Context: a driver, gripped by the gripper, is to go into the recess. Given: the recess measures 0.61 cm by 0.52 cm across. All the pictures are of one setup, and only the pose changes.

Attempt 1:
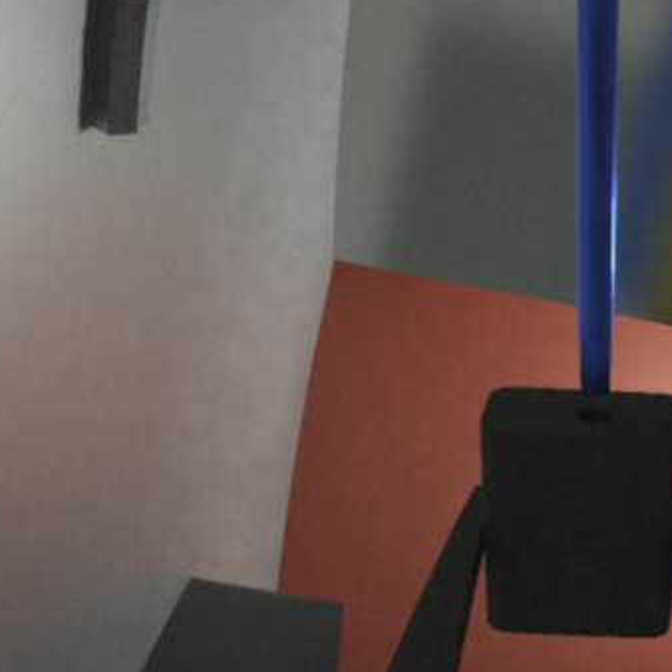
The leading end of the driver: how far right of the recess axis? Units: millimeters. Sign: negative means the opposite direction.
0
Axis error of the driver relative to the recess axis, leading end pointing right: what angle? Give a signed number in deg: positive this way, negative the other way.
2
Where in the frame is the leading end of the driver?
(595, 388)
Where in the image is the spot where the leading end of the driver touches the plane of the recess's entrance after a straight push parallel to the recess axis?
(593, 413)

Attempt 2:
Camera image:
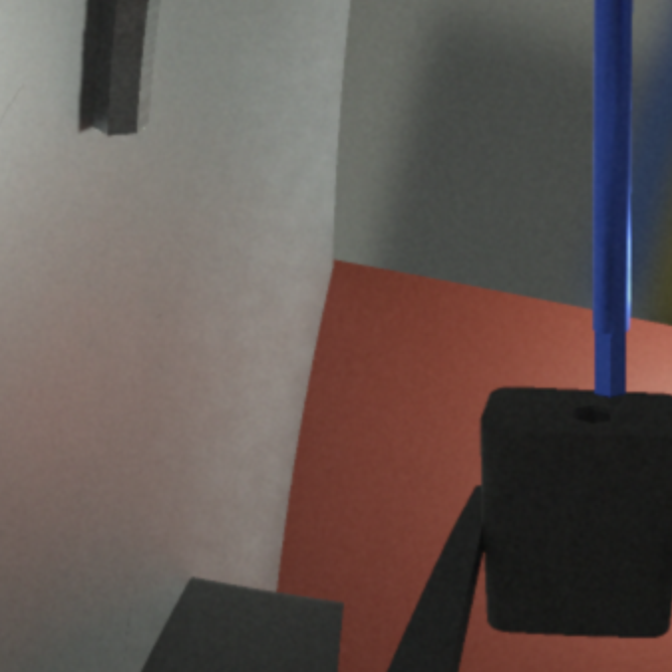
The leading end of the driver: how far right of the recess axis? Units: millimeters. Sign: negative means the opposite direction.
2
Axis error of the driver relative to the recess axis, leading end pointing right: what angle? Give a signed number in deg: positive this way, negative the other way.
3
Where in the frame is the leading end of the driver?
(610, 392)
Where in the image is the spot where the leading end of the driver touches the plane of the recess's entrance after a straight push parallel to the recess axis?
(608, 423)

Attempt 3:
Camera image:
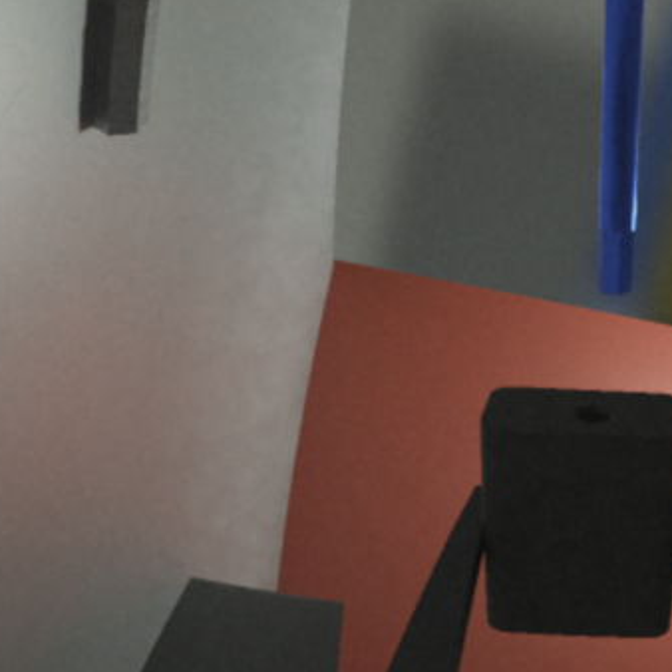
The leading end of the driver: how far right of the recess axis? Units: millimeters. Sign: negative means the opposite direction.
2
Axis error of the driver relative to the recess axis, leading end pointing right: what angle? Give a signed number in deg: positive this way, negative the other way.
1
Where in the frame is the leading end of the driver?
(614, 289)
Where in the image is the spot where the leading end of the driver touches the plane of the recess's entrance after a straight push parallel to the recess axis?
(607, 407)

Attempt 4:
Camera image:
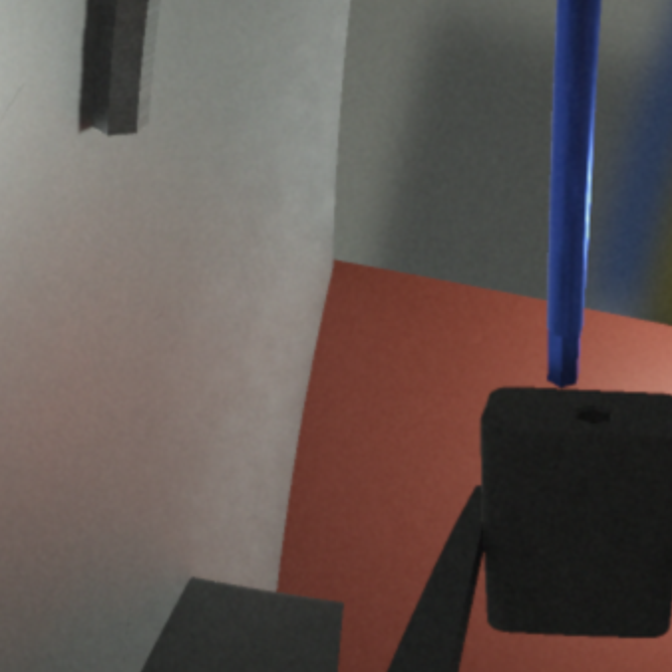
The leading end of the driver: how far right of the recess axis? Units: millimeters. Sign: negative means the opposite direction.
-5
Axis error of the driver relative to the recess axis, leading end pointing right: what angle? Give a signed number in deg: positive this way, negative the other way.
0
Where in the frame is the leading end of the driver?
(563, 378)
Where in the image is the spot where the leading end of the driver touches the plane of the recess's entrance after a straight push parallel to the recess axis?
(562, 411)
